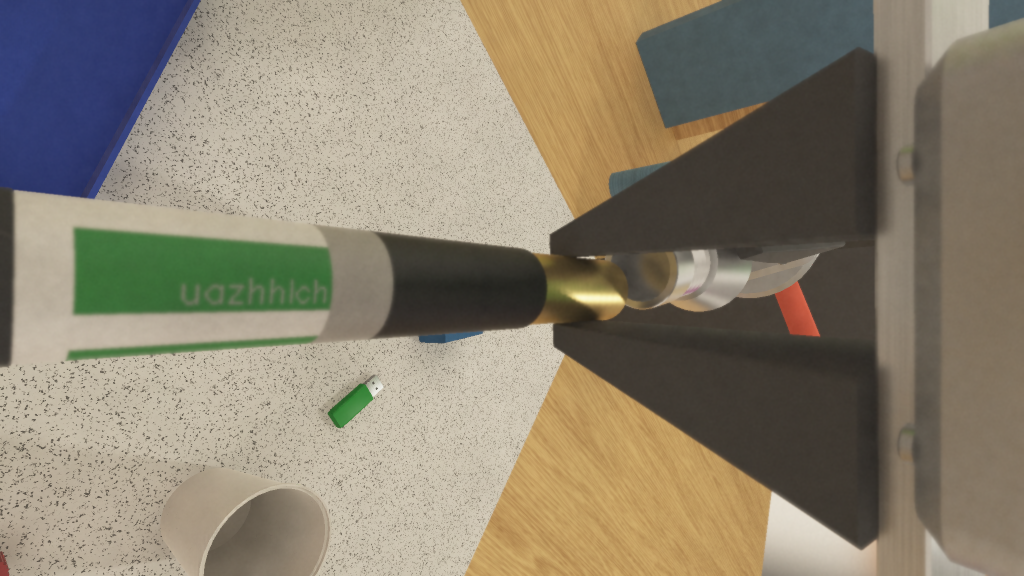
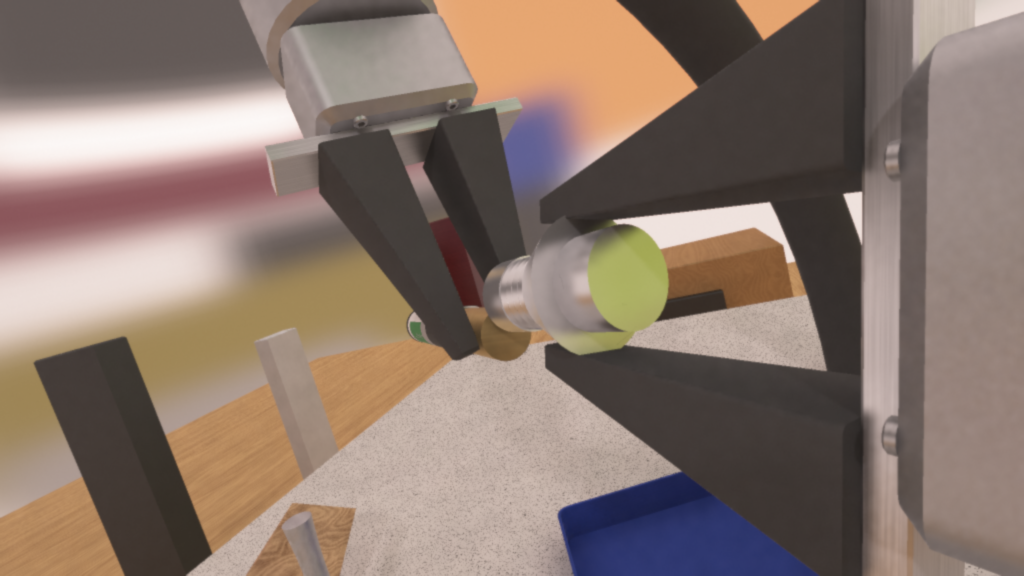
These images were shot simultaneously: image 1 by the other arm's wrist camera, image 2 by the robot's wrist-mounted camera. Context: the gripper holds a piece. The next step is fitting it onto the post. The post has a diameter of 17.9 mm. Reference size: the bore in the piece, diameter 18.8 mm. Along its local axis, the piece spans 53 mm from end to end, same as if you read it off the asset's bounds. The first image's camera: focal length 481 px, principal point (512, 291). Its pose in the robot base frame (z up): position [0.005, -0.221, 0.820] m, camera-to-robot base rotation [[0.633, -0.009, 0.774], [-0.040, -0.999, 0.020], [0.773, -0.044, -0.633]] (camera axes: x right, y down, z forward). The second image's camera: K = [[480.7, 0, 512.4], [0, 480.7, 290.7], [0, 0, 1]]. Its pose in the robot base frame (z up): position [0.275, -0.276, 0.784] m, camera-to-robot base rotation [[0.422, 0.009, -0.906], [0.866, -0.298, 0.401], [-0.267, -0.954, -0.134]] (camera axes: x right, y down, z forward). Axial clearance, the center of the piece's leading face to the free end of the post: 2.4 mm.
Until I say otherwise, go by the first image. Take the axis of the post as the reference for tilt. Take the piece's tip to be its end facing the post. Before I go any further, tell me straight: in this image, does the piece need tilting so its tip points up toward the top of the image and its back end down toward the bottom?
Yes
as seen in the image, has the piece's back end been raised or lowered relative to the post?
it's been raised.
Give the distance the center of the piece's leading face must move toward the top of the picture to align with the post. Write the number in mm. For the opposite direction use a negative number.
-7
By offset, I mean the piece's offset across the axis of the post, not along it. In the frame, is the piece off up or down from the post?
up
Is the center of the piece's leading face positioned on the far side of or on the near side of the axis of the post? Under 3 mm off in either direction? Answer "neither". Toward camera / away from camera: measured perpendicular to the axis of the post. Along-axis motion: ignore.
near side
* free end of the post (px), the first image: (601, 290)
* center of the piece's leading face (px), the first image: (638, 269)
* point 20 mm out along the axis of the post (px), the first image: (634, 290)
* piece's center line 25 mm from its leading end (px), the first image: (676, 261)
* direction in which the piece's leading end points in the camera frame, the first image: [-0.68, 0.13, -0.73]
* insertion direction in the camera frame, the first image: [-0.68, -0.01, -0.73]
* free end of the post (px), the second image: (506, 333)
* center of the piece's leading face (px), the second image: (514, 296)
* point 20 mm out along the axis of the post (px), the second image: (532, 336)
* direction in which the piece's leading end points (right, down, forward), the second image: [-0.50, 0.09, 0.86]
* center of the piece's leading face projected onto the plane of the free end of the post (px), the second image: (511, 296)
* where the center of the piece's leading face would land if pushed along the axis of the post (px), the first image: (634, 268)
